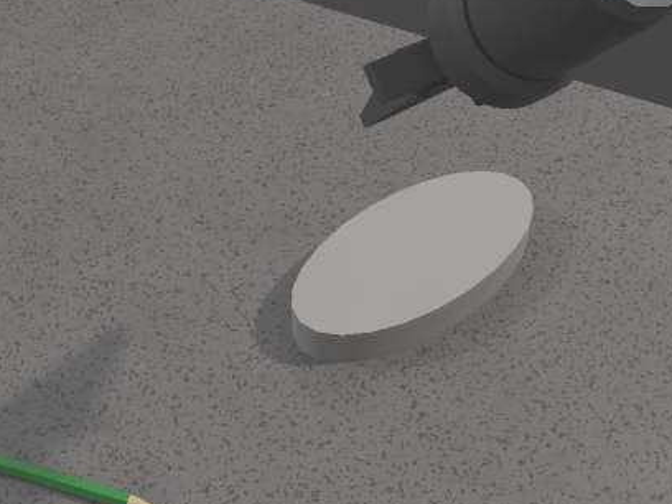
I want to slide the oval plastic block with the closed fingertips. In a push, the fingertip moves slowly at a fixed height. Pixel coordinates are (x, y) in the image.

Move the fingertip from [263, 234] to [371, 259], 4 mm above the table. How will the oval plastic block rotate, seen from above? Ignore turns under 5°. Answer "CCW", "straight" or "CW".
straight
